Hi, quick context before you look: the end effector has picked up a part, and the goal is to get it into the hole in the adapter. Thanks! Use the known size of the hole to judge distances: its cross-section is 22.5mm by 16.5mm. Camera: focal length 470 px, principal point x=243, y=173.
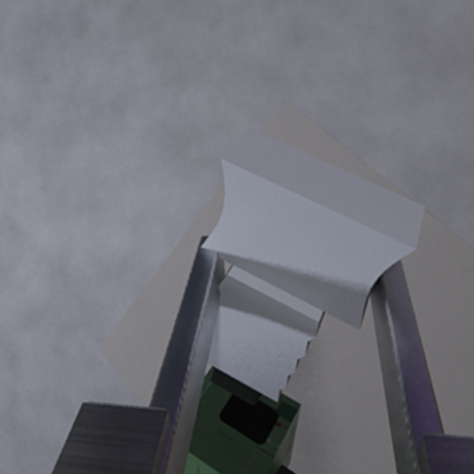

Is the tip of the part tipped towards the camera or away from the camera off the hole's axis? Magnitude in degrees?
away, 3°
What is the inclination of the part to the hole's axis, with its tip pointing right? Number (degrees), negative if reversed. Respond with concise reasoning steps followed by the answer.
Tip at x=238, y=378
50 mm back along its center line: x=270, y=304
If it were straight, that would be at x=241, y=294
The difference has a component of 30.0 px right
At about 3.13 px/mm, that's 30.0 / 3.13 = 9.6 mm
Its back end leans asin(9.6 / 50) = 11° that way, so its tip points left
=> -11
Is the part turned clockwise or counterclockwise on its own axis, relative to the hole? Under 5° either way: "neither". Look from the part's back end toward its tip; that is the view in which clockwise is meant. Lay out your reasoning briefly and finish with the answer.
Across its tip, its midline runs from x=217, y=365 to x=261, y=390
Matched to the hole, that would run from x=218, y=363 to x=259, y=393
So it's rolled about 7° counterclockwise
=> counterclockwise
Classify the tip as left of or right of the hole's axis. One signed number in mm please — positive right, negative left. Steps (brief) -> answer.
Tip at x=238, y=378, hole at x=249, y=415
Gap along the axis ≈ 31.3 mm
Pushed straight in, it lands at x=237, y=417
Its miss has a component of 11.5 px left
Scale that way ≈ 2.35 px/mm
Offset = 11.5 / 2.35 = 4.9 mm
=> -4.9
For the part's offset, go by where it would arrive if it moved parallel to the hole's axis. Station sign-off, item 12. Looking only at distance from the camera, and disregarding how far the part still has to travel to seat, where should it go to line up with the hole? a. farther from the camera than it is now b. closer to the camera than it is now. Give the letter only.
a
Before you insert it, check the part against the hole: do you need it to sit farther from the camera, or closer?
Farther
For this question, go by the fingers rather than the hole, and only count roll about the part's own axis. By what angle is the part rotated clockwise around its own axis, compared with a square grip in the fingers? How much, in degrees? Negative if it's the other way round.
18
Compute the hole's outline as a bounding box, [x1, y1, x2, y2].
[216, 386, 281, 447]
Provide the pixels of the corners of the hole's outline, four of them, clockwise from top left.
x=237, y=386, x=281, y=412, x=262, y=447, x=216, y=418
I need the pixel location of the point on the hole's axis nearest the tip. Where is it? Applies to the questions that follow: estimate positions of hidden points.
x=251, y=375
